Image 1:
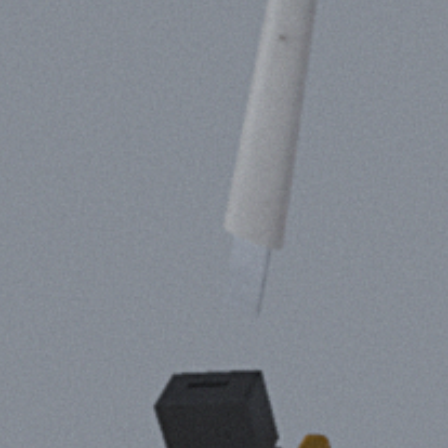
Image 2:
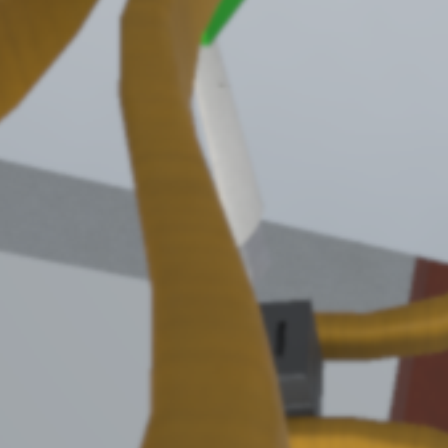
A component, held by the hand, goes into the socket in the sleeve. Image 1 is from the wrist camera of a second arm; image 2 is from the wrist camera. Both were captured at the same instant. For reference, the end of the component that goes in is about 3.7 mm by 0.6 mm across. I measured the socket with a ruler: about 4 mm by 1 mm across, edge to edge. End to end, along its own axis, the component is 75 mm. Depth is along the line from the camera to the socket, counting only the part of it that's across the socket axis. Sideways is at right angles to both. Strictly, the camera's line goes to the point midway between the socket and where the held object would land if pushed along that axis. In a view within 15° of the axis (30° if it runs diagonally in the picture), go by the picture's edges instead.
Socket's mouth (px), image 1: (208, 384)
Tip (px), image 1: (241, 310)
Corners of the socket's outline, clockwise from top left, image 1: (189, 383), (229, 381), (226, 386), (186, 388)
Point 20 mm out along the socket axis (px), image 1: (156, 202)
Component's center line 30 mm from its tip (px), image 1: (290, 14)
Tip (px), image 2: (260, 275)
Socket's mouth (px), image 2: (280, 338)
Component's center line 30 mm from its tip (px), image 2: (208, 70)
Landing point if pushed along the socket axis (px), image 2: (266, 300)
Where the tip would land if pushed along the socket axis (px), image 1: (257, 373)

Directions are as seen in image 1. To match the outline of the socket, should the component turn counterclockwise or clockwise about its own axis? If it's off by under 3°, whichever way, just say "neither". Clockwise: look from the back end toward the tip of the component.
Counterclockwise

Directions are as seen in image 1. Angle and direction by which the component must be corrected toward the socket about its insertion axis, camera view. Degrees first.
19.7° counterclockwise

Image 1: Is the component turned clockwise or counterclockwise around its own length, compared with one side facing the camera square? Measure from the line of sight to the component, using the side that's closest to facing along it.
Clockwise

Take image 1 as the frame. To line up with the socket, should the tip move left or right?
Left

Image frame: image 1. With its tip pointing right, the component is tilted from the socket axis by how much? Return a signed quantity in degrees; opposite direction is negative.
-19.8

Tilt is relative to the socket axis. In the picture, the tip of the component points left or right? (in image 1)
left

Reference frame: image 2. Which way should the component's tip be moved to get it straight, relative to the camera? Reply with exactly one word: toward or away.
away
